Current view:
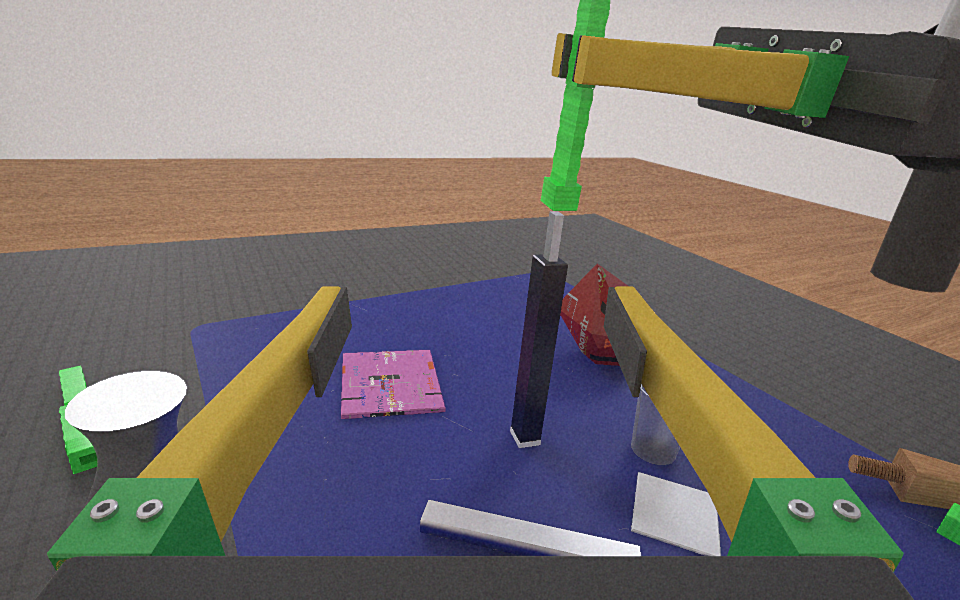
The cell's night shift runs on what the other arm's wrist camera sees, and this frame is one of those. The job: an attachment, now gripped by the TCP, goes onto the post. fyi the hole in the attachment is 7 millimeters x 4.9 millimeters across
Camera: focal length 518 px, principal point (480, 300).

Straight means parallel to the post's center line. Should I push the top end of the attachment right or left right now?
Left

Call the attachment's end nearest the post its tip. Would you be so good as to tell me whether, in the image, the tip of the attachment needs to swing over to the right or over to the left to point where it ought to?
It needs to swing 2° over to the right.

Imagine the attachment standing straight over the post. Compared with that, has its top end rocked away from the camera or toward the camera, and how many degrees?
Toward the camera, 4 degrees.

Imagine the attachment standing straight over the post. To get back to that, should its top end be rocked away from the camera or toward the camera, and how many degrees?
Away from the camera, 4 degrees.

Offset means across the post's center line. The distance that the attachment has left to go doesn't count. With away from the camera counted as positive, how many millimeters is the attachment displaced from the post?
-8.5 mm
